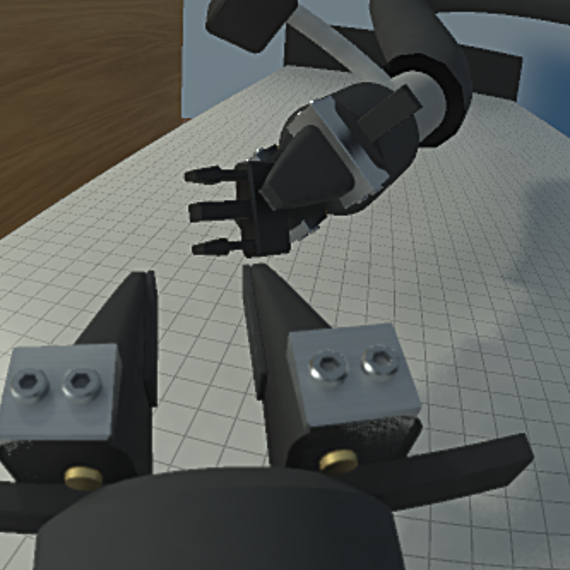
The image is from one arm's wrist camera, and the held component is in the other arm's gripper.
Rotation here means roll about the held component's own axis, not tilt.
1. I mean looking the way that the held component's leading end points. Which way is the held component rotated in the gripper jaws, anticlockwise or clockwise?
anticlockwise

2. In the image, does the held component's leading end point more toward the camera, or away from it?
toward

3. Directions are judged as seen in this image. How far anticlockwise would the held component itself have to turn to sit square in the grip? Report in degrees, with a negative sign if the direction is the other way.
19
